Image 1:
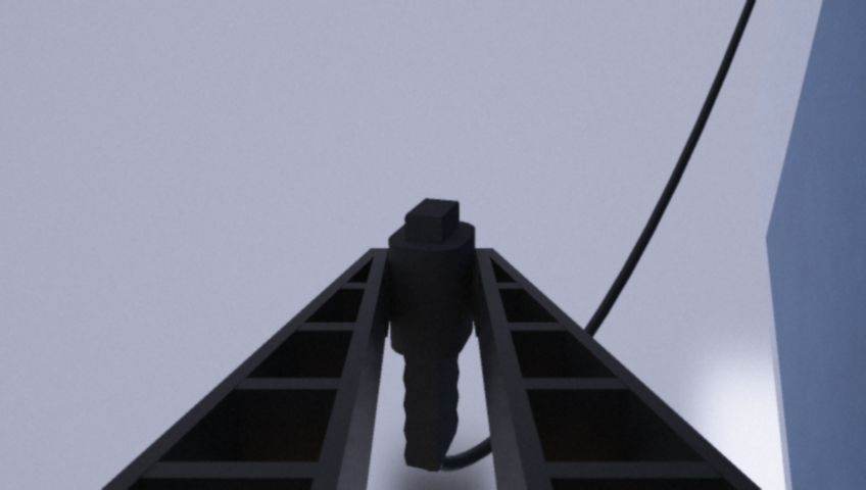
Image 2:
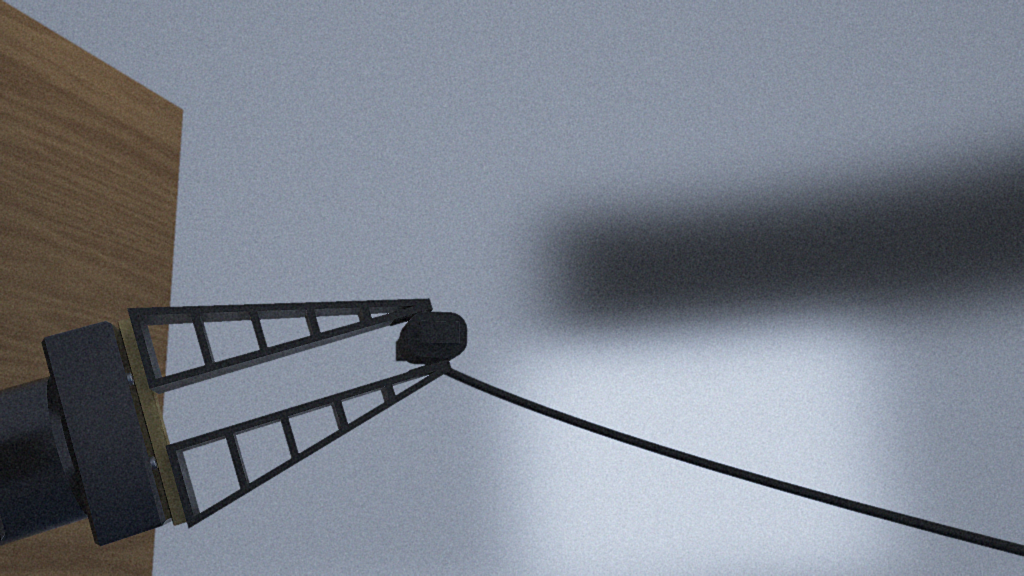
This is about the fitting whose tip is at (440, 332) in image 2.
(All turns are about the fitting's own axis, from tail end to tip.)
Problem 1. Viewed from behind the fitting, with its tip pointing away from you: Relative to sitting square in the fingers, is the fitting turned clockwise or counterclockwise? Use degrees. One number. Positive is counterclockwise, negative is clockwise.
18
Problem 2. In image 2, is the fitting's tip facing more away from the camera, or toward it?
Toward
